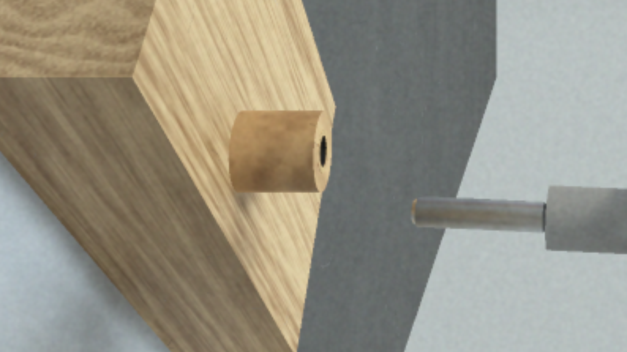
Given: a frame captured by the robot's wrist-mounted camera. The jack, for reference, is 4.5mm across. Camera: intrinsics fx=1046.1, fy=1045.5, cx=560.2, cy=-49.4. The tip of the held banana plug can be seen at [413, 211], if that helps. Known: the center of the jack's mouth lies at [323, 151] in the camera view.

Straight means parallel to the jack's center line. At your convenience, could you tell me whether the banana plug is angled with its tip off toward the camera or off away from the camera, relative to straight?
Away
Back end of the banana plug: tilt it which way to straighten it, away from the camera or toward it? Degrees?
Away from the camera, 4°
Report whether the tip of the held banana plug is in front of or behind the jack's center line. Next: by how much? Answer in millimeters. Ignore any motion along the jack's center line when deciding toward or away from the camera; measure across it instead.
in front, 8.1 mm
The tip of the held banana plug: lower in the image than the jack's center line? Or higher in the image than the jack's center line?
lower
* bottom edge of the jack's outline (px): [322, 167]
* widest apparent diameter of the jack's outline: 32 px
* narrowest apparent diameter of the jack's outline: 7 px
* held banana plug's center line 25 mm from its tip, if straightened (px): [601, 211]
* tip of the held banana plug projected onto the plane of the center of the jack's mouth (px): [306, 211]
